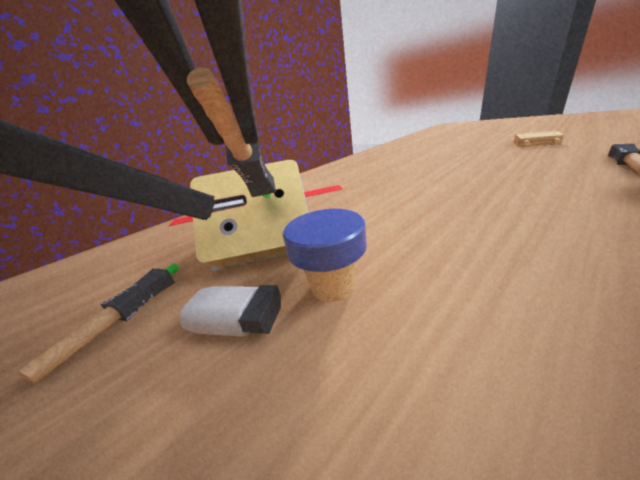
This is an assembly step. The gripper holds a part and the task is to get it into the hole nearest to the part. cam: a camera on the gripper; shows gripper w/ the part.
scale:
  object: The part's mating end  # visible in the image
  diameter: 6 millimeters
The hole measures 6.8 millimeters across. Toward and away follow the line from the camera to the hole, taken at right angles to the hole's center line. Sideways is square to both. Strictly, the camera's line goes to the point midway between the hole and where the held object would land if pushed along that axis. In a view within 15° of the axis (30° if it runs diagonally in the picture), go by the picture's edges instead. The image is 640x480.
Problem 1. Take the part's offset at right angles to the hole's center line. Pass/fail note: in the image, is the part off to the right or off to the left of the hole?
Off to the left
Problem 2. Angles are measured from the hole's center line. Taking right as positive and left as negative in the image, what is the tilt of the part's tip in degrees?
1.8°
